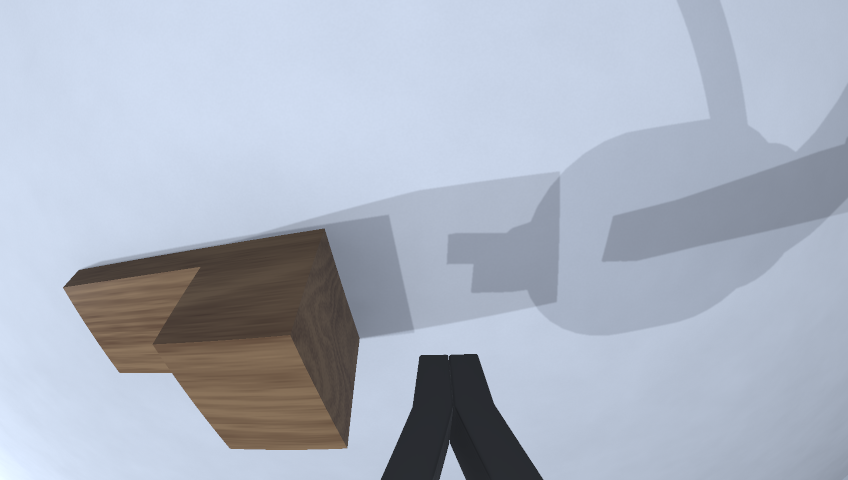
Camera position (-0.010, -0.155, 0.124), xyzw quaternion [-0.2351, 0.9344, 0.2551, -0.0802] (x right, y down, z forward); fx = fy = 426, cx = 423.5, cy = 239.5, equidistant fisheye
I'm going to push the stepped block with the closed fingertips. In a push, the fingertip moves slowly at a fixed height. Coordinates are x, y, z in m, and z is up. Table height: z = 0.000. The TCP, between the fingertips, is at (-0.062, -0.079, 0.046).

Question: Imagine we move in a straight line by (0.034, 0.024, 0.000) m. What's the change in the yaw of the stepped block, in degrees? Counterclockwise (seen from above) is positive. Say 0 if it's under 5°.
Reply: 0

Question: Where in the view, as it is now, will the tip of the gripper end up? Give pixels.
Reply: (302, 387)

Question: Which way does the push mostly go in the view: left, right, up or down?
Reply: left
